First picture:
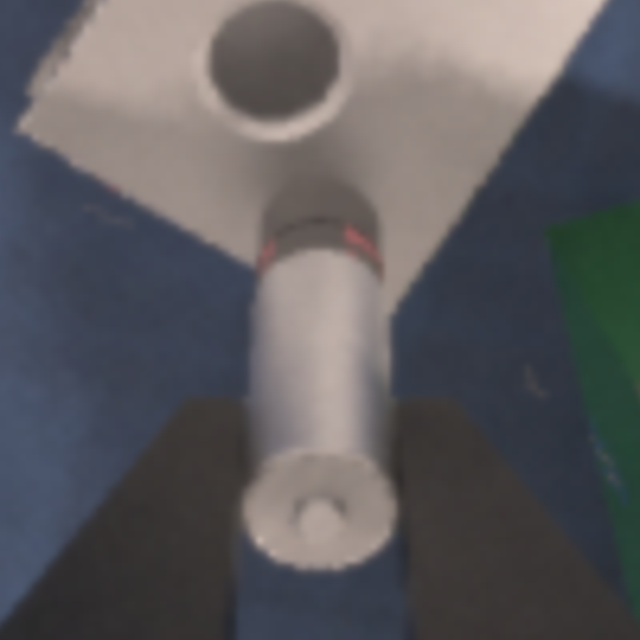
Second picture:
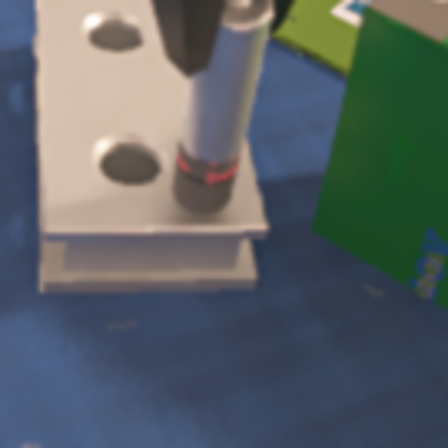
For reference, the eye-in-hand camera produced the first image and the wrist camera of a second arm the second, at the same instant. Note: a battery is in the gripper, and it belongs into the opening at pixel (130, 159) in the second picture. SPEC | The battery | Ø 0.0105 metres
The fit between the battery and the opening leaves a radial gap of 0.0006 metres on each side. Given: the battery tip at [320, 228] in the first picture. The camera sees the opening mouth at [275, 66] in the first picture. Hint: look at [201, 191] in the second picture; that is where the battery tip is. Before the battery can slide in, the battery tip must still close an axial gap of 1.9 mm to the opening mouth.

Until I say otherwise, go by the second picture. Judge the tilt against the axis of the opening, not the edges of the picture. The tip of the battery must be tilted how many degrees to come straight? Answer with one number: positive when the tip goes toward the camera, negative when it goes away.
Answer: +8°
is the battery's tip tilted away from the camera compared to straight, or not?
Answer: yes
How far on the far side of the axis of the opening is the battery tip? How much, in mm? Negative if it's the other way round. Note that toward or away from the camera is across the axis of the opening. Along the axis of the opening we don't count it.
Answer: -8.1
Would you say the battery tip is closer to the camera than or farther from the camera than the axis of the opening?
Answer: closer
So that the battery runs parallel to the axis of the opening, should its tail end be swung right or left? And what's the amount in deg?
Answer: left, 1 degree
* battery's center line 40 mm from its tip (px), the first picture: [320, 479]
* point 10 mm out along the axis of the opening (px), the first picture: [282, 98]
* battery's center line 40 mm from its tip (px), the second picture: [233, 20]
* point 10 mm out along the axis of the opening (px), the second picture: [135, 116]
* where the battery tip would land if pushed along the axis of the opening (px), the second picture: [200, 199]
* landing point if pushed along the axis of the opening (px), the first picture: [318, 221]
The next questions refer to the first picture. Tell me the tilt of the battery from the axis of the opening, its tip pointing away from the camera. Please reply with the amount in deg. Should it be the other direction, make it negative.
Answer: -5
